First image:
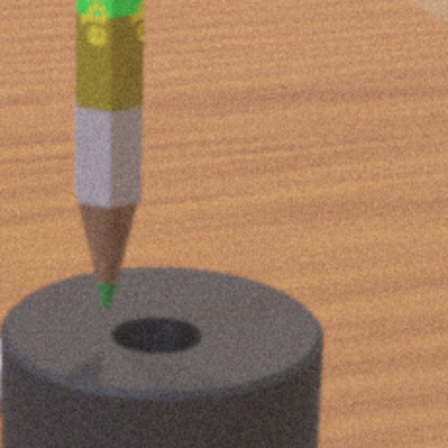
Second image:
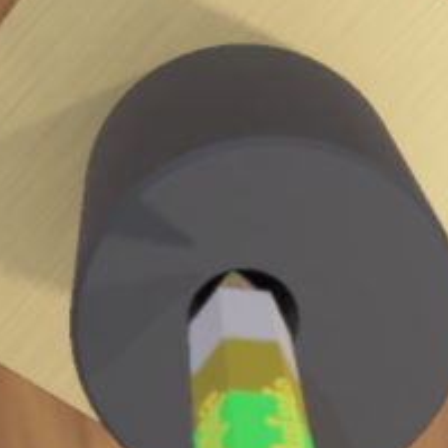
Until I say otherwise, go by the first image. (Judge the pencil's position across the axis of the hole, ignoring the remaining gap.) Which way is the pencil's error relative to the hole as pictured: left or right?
Left
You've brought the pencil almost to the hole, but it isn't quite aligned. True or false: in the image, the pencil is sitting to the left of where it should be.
True
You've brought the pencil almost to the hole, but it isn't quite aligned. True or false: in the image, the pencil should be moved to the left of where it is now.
False
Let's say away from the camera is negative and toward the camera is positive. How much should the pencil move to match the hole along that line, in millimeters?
-2.9 mm
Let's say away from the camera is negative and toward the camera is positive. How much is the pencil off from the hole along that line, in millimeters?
+2.9 mm
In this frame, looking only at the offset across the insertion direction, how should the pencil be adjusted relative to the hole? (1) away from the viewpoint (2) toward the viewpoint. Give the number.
1
